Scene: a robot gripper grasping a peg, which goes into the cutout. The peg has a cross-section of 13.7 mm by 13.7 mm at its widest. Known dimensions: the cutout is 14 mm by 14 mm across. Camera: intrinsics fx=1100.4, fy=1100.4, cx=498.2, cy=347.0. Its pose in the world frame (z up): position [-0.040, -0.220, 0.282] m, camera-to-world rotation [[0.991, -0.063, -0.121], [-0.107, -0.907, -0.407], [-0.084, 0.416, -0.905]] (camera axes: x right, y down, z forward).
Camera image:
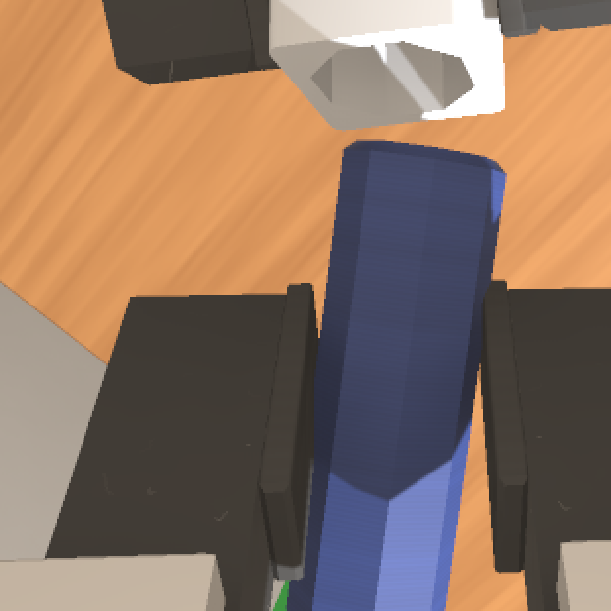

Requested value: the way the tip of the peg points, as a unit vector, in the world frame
[0.21, 0.92, -0.33]

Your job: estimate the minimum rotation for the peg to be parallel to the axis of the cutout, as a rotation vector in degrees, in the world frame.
[-17, 8, 10]

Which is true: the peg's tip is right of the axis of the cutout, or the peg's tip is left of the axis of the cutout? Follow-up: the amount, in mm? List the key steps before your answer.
Tip at (427, 150), cutout at (394, 81)
Gap along the axis ≈ 7.1 mm
Pushed straight in, it lands at (425, 78)
Its miss has a component of 31.8 px right
Scale that way ≈ 11.0 px/mm
Offset = 31.8 / 11.0 = 2.9 mm
Answer: Right, 2.9 mm

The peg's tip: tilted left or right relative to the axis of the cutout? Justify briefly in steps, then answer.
Tip at (427, 150)
30 mm back along its center line: (384, 476)
If it were straight, that would be at (434, 486)
The difference has a component of 51.4 px left
At about 11.41 px/mm, that's 51.4 / 11.41 = 4.5 mm
Its tail end leans asin(4.5 / 30) = 9° that way, so its tip points right
Answer: Right

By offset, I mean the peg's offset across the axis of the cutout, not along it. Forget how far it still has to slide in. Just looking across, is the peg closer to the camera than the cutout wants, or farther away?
closer

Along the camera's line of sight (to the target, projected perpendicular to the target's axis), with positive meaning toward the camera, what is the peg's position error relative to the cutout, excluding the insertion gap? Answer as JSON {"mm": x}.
{"mm": 0.7}

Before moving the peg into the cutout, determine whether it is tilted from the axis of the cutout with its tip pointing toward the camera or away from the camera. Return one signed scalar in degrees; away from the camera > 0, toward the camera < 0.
-20

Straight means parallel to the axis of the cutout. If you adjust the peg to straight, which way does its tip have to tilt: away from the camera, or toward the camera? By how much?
Away from the camera, 20 degrees

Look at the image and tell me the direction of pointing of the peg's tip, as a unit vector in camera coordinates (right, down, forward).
[0.14, -0.98, -0.10]
